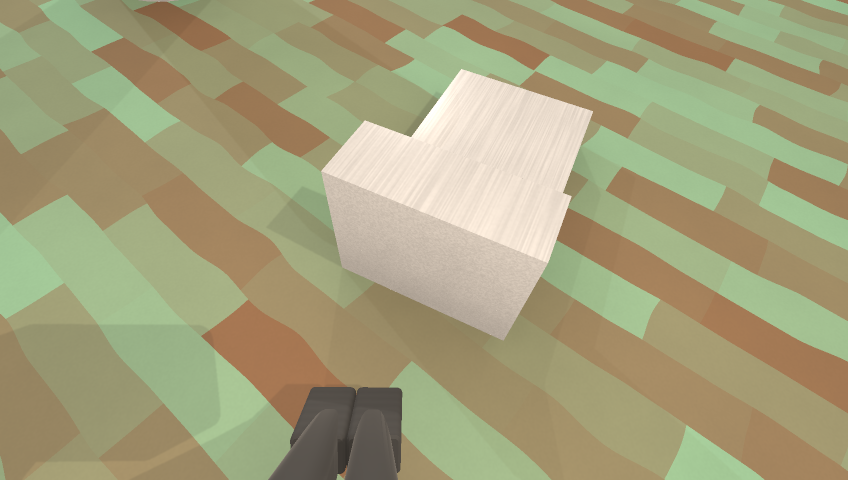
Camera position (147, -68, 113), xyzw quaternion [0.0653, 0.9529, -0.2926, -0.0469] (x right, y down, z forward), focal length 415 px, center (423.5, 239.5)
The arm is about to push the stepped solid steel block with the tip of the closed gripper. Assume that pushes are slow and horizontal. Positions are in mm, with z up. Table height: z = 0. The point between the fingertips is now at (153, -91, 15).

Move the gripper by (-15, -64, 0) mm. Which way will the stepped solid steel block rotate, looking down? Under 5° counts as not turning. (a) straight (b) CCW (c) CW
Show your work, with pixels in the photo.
The push goes from (356, 402) to (391, 183).
In the photo, it goes mostly up.
The center of mass is at (470, 190).
The push's line passes left of the center of mass.
Pushing up, left of the center of mass, turns it clockwise.
Answer: c

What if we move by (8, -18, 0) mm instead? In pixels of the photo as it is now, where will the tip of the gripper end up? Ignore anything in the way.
(319, 330)
